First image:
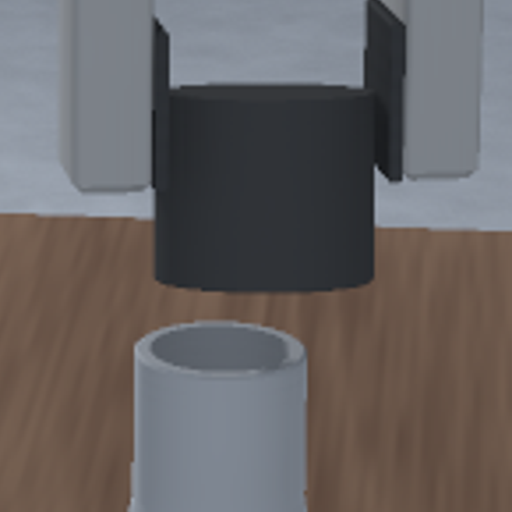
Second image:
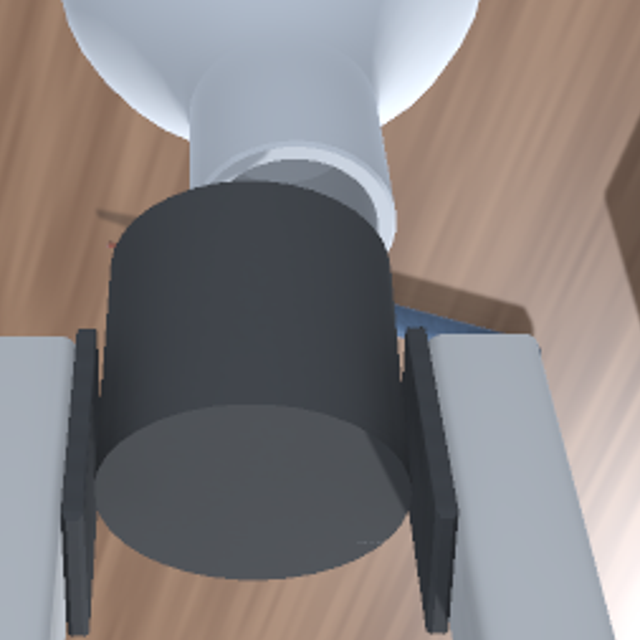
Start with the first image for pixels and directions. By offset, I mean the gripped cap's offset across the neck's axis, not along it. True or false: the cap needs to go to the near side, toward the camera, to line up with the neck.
False
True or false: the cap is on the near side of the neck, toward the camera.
True
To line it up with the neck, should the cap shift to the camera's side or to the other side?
the other side
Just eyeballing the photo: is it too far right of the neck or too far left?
It's too far right.
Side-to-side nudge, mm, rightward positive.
-5 mm
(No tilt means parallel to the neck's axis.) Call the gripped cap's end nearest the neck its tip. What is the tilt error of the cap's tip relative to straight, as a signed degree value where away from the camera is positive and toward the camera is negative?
-11°
